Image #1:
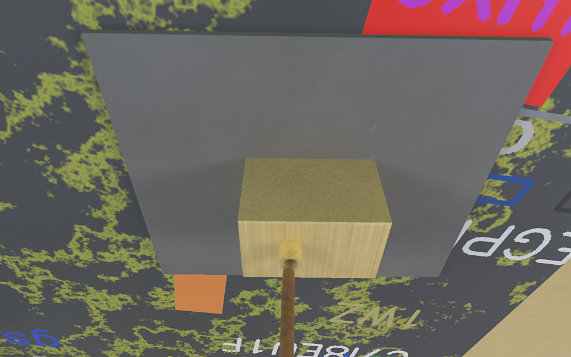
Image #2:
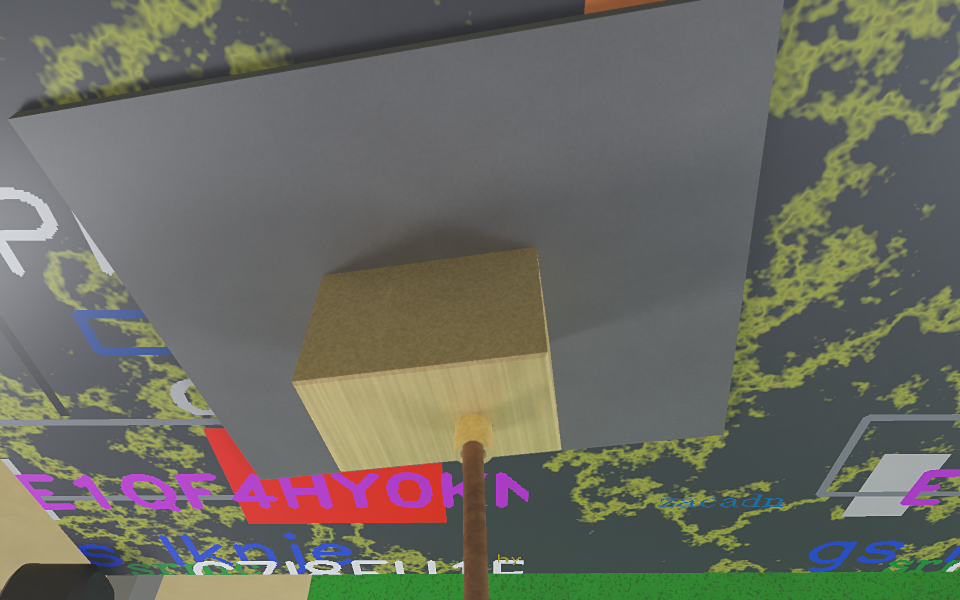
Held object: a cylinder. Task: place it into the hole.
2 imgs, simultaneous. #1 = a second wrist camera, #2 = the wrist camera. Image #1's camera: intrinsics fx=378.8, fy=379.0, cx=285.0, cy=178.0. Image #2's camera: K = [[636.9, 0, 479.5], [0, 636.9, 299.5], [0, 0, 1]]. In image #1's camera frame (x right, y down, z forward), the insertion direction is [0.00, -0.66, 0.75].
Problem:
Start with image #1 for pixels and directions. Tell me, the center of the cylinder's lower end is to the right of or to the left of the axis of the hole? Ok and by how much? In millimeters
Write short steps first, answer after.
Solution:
Leading end at [288, 270], hole at [290, 263]
Gap along the axis ≈ 0.2 mm
Pushed straight in, it lands at [288, 269]
Its miss has a component of 1.8 px to the left
Scale that way ≈ 2.88 px/mm
Offset = 1.8 / 2.88 = 0.6 mm
Answer: 0.6 mm left
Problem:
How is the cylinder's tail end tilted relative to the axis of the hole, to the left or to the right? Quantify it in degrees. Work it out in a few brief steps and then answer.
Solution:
Leading end at [288, 270]
20 mm back along its center line: [287, 324]
If it were straight, that would be at [289, 324]
The difference has a component of 1.8 px to the left
At about 3.23 px/mm, that's 1.8 / 3.23 = 0.6 mm
Its tail end leans asin(0.6 / 20) = 2° that way, so its leading end points to the right
Answer: 2° left
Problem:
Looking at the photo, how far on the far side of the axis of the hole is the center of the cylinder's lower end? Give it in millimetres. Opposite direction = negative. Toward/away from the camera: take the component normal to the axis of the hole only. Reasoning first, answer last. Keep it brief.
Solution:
Image #1: leading end at [288, 270], hole at [290, 263]
Image #2: leading end at [472, 444], hole at [473, 454]
Let g be the gap along the axis, d the offset away from image #1's camera, and s the offset to the right in image #1
s ≈ -0.6 mm
In image #1 it looks 2.2 mm out along the axis: 0.81 g + 0.59 d = 2.2
In image #2 it looks -1.9 mm out along the axis: 0.82 g - 0.56 d + 0.12 s = -1.9
Solving: g = 0.2 mm, d = 3.5 mm
Answer: 3.5
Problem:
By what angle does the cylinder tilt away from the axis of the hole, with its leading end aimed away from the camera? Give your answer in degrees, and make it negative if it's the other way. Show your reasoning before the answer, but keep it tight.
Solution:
If it were straight, the cylinder would be seen about 55° from end-on
It's seen about 55° from end-on
Its tail end leans 55 - 55 = 0°
Answer: 0
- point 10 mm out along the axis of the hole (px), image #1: [290, 289]
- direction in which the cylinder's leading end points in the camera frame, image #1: [0.03, -0.66, 0.75]
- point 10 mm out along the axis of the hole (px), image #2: [472, 497]
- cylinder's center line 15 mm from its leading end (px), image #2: [474, 511]
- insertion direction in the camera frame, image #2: [0.00, -0.66, 0.75]
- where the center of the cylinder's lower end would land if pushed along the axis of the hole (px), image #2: [472, 444]
